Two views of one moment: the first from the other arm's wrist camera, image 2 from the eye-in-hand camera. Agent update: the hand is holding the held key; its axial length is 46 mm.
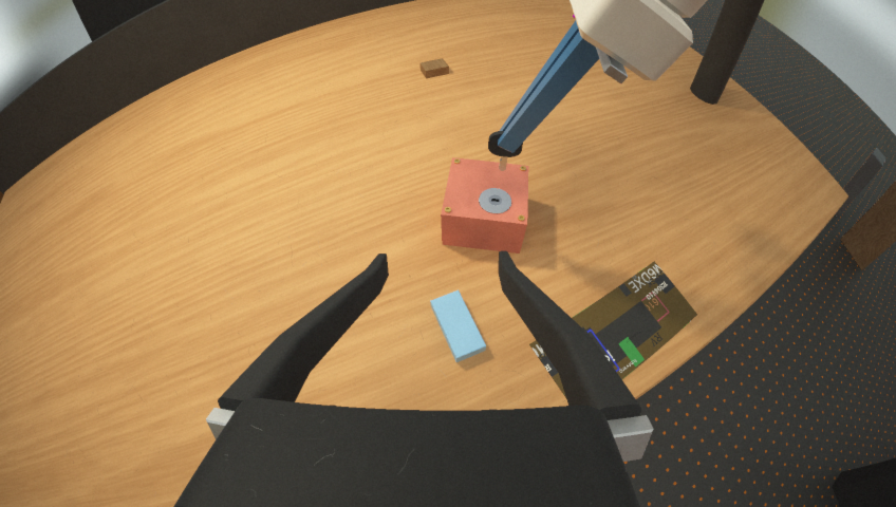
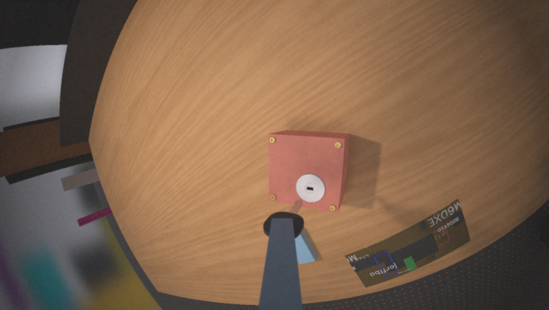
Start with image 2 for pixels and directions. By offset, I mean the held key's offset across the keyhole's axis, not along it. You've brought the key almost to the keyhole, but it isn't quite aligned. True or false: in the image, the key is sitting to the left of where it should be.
False

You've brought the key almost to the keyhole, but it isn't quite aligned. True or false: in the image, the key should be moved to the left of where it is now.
True

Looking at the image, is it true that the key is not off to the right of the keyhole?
No

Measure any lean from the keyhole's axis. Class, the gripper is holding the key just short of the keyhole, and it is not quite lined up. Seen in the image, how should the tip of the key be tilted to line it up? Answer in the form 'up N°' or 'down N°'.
down 8.2°

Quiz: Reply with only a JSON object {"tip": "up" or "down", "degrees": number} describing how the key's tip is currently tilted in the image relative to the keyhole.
{"tip": "up", "degrees": 8.2}

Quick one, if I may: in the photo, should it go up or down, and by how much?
Down, 3 mm

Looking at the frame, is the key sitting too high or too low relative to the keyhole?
Too high
